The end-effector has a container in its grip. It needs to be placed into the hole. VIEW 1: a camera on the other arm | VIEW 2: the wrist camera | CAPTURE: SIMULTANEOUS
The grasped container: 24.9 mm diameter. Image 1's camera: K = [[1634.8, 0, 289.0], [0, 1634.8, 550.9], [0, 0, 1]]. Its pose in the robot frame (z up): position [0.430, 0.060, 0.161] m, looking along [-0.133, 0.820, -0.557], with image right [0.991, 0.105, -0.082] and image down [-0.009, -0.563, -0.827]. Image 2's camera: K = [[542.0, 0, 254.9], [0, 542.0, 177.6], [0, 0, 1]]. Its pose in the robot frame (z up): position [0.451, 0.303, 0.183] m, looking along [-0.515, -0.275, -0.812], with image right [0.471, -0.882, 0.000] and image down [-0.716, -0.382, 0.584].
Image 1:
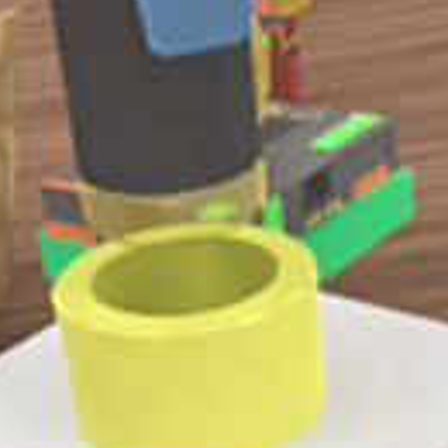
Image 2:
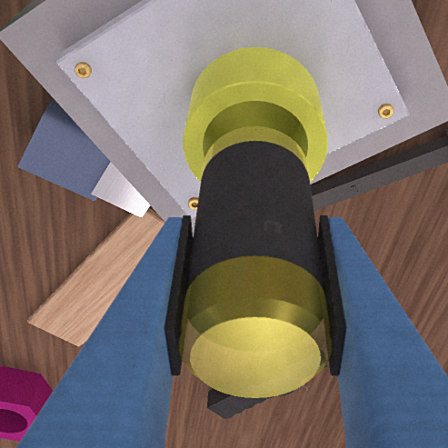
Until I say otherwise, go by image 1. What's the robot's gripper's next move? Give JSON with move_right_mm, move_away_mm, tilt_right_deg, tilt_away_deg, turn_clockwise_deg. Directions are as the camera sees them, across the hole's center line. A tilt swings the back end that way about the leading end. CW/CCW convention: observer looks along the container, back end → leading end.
{"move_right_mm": 0.0, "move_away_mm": 0.0, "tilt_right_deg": 0, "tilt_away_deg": 0, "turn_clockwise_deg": 0}
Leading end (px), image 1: [176, 217]
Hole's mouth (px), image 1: [184, 274]
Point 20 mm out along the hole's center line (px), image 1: [166, 136]
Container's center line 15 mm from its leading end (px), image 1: [163, 110]
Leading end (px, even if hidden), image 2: [255, 166]
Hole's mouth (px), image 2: [255, 147]
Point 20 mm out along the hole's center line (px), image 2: [255, 195]
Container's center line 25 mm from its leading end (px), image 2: [255, 236]
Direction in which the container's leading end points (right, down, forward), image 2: [0.00, -0.58, 0.81]
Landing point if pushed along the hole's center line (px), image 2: [255, 147]
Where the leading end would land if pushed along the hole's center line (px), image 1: [184, 274]
